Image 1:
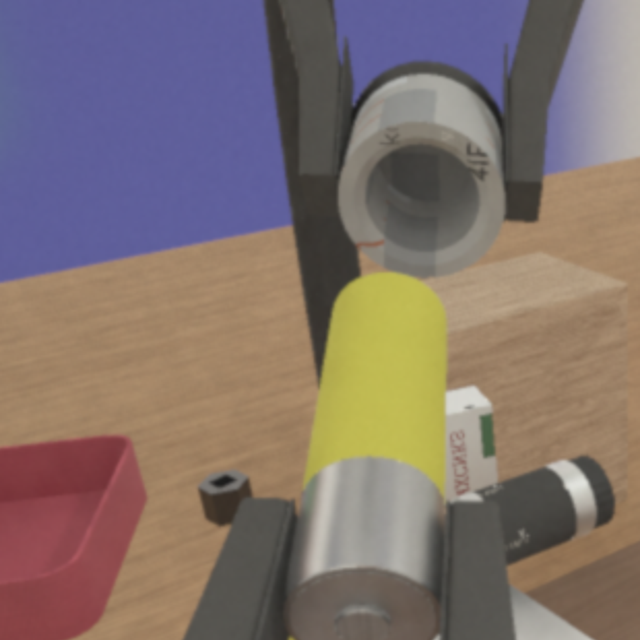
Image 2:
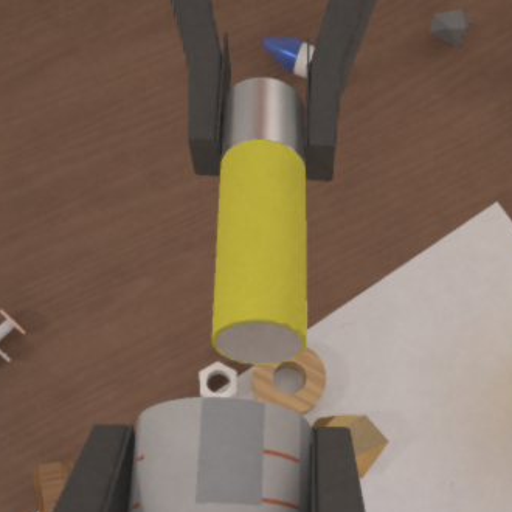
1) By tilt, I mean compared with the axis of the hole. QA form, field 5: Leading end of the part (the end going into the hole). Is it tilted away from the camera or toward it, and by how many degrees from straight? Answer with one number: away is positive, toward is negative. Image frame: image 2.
-3°

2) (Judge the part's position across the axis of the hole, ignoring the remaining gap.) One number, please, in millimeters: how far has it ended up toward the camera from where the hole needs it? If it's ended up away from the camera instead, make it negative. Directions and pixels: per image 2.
-11.8 mm

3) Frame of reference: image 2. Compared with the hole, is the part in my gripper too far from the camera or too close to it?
It's too far from the camera.

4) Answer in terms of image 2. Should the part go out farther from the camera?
No

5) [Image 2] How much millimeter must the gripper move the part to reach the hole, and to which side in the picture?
6.2 mm to the left

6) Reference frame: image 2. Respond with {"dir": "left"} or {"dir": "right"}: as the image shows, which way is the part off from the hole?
{"dir": "right"}

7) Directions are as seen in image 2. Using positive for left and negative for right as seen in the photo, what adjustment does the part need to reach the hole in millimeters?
+6.2 mm
